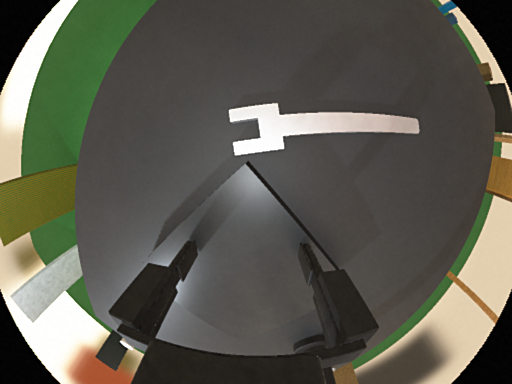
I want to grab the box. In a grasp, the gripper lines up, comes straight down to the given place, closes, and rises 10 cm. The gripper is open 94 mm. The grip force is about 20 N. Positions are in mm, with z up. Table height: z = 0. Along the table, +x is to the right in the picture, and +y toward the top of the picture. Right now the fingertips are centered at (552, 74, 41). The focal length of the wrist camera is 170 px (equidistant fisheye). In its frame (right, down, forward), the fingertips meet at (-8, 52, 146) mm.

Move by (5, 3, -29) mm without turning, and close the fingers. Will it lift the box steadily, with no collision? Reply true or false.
false
